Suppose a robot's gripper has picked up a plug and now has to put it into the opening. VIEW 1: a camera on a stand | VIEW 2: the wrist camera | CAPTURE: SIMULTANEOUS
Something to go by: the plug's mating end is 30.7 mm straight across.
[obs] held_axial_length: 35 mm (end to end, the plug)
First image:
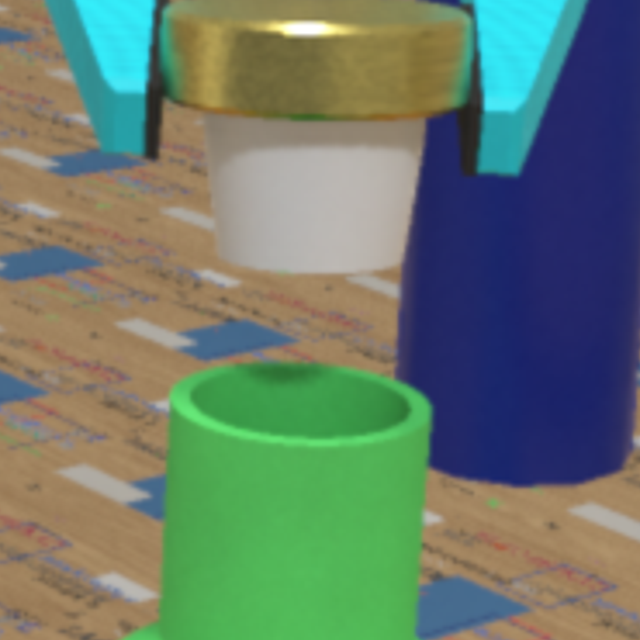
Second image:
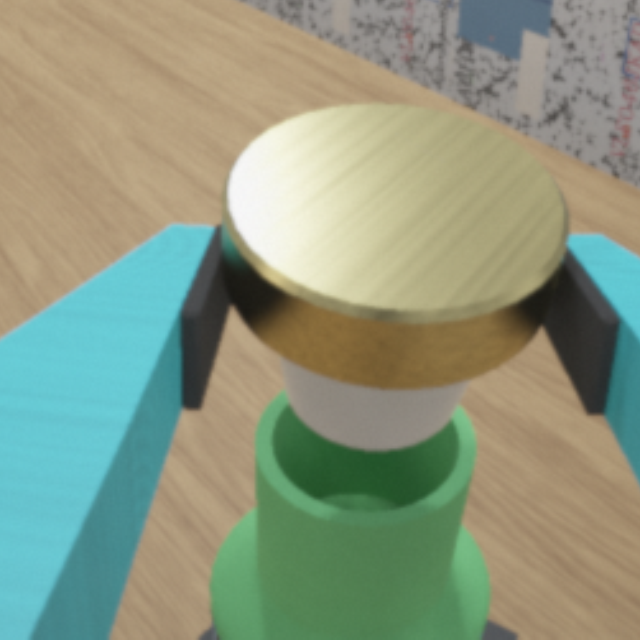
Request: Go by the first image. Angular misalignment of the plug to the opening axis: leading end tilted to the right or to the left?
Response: right
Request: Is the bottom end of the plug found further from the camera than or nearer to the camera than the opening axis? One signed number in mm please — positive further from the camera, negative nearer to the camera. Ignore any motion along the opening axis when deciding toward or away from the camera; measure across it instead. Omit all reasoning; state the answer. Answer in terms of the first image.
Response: 5.9
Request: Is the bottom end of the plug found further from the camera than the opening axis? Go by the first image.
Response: yes
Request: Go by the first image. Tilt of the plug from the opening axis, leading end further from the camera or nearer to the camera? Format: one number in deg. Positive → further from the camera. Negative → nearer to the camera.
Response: -5
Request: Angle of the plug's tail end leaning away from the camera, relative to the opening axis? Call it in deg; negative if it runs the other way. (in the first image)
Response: 5
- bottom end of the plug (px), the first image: (309,256)
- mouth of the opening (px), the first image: (300,401)
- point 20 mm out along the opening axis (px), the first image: (308,265)
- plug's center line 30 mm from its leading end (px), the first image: (316,43)
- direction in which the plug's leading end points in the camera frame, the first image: [-0.02, 0.99, 0.17]
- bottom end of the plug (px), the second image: (373,379)
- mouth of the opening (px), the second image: (366,439)
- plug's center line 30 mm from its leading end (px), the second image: (394,222)
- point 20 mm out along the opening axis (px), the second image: (374,351)
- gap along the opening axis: 19.6 mm
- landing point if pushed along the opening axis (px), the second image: (364,465)
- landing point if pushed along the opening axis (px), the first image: (301,388)
